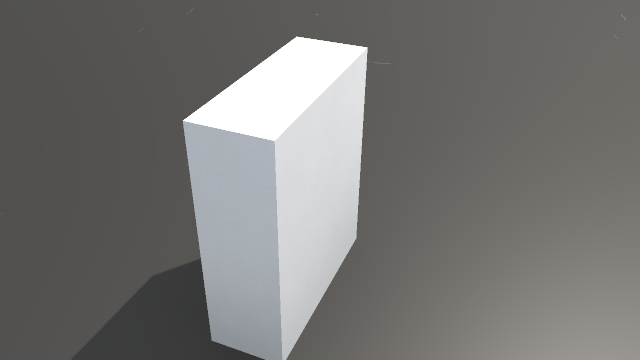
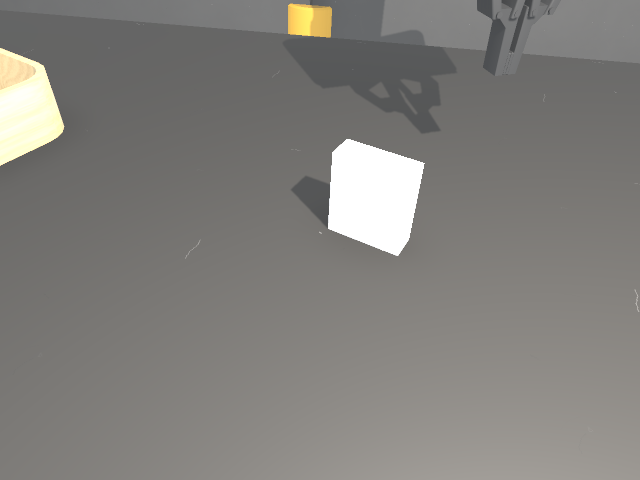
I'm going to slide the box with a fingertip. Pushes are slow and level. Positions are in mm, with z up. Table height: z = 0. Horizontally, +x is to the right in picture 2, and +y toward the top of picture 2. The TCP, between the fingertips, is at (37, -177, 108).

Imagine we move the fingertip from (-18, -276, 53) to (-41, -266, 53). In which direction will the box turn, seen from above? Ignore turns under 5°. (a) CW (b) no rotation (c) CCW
b
